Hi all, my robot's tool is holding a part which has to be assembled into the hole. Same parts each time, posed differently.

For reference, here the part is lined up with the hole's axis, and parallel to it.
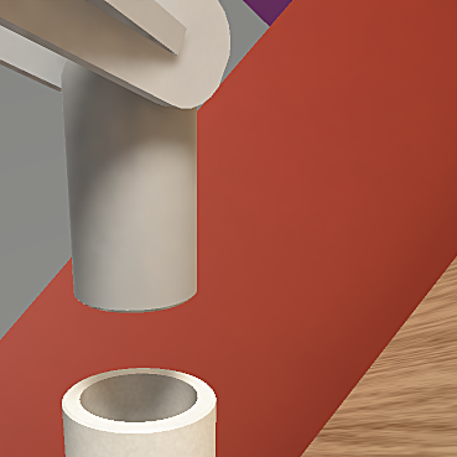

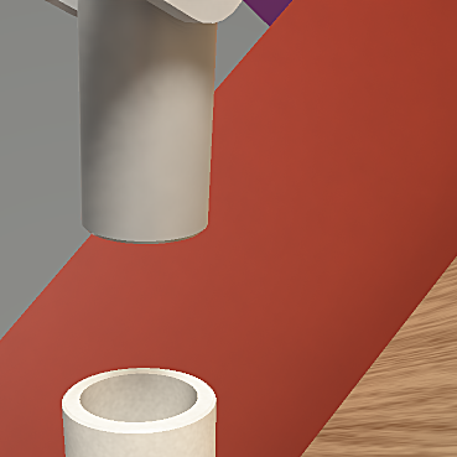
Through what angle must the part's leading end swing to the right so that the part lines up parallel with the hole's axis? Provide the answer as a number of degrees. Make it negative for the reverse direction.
2
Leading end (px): (144, 225)

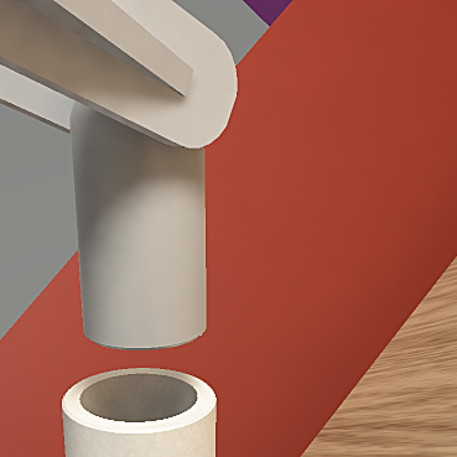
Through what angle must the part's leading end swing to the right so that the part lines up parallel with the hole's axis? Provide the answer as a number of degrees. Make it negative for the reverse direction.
-1
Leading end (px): (145, 331)

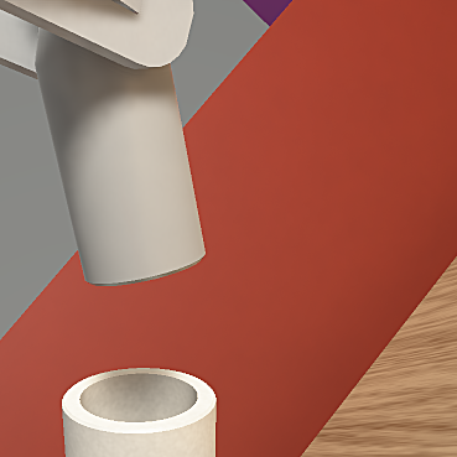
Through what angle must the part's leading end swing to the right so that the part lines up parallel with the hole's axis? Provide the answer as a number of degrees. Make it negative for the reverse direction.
-10
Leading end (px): (145, 268)

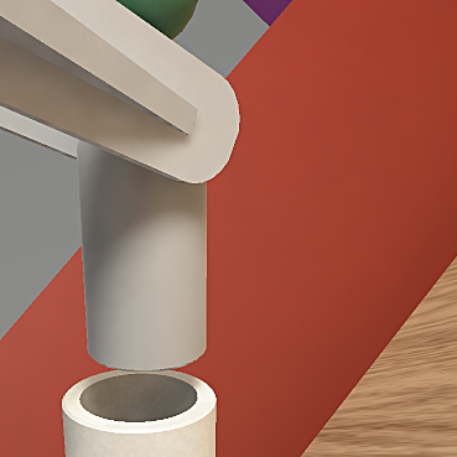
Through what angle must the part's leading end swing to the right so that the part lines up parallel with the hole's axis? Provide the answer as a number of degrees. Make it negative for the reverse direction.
0
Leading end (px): (146, 350)

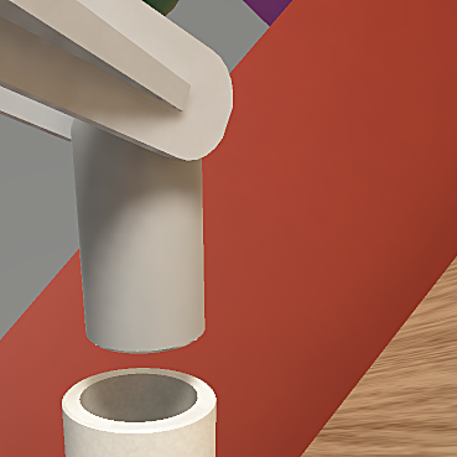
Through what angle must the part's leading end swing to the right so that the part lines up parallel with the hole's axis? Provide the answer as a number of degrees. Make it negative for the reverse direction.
-1
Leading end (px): (145, 332)

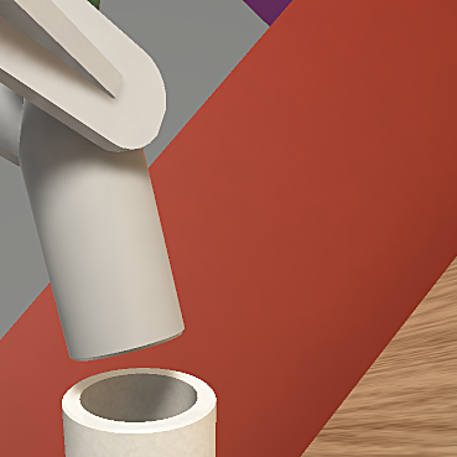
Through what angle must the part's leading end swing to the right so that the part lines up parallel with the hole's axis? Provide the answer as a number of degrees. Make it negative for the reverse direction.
-12
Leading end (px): (127, 345)

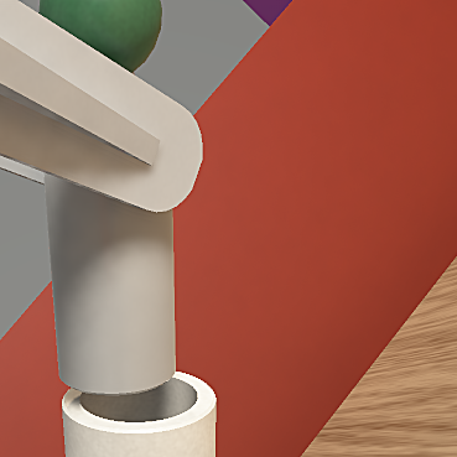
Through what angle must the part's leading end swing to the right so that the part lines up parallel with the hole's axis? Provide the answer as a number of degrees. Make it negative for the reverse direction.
0
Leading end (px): (117, 373)
